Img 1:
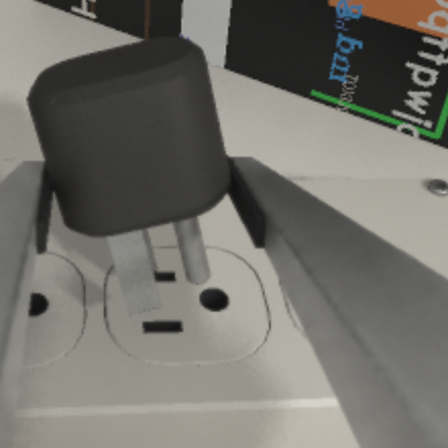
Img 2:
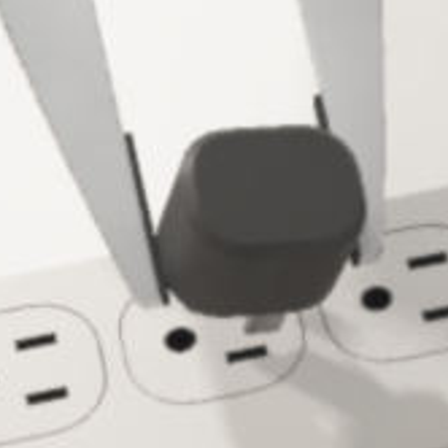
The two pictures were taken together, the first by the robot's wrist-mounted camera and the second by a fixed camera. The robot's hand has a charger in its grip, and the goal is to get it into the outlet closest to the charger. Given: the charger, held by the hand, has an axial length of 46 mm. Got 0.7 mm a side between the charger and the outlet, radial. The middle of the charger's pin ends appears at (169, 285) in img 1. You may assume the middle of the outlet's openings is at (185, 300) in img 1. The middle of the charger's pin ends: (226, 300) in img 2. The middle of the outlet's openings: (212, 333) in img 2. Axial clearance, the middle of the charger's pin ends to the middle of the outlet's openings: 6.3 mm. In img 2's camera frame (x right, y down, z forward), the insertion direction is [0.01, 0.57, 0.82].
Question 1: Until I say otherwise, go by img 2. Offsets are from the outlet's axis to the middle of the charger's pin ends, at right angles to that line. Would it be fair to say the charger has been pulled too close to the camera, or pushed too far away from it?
pushed
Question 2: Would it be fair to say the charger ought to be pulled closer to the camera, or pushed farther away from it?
pulled
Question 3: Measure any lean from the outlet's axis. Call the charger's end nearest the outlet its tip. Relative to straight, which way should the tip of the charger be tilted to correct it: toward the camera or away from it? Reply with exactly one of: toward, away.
toward
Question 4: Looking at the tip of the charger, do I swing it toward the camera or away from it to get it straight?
Toward
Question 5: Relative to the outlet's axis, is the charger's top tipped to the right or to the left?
Right
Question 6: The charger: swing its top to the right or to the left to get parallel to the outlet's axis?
Left
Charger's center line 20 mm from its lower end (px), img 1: (146, 194)
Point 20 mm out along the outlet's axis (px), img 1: (192, 228)
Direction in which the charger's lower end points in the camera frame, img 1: [0.24, 0.91, 0.33]
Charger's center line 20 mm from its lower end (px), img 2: (247, 252)
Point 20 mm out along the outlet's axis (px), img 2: (199, 262)
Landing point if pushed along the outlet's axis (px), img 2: (230, 322)
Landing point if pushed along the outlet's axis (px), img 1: (168, 307)
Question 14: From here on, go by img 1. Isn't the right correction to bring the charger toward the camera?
No
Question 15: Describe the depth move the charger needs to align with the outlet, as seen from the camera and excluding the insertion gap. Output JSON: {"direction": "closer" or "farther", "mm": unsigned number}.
{"direction": "farther", "mm": 2.2}
